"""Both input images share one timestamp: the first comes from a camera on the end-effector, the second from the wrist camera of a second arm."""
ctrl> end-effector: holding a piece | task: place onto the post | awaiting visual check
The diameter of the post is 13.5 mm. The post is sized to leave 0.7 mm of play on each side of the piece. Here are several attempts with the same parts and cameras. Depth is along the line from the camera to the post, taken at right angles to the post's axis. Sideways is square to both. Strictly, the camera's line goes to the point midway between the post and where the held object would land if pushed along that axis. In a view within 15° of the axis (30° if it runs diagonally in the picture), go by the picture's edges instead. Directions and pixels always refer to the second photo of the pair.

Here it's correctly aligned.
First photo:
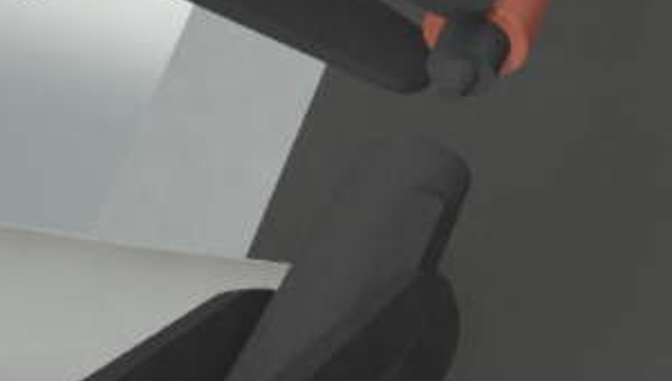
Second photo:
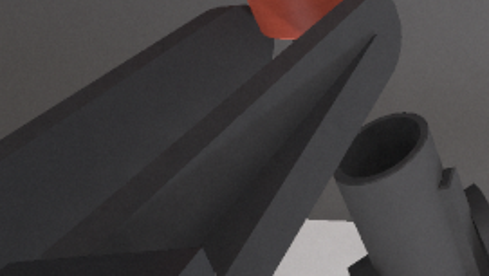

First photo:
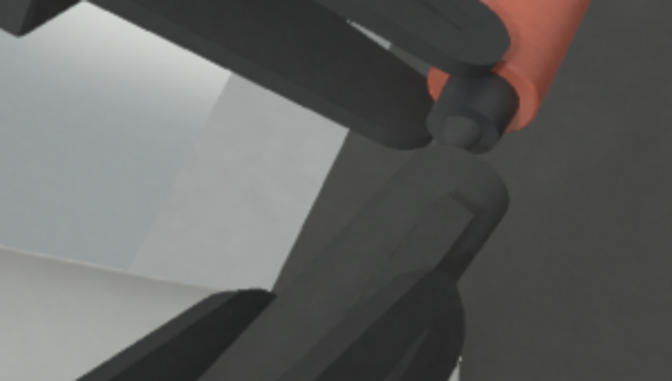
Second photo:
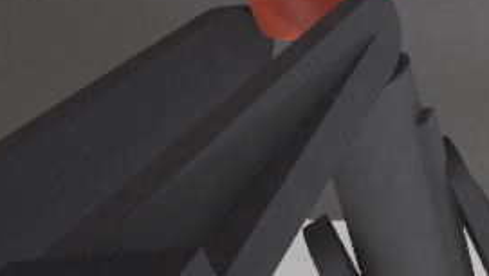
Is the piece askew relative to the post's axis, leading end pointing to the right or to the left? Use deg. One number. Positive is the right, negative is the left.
+5

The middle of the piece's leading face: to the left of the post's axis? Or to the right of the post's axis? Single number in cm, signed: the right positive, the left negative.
+0.12

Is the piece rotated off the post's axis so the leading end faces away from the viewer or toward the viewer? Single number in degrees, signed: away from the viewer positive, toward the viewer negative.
+7
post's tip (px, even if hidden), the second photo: (352, 74)
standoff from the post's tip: 0.34 cm
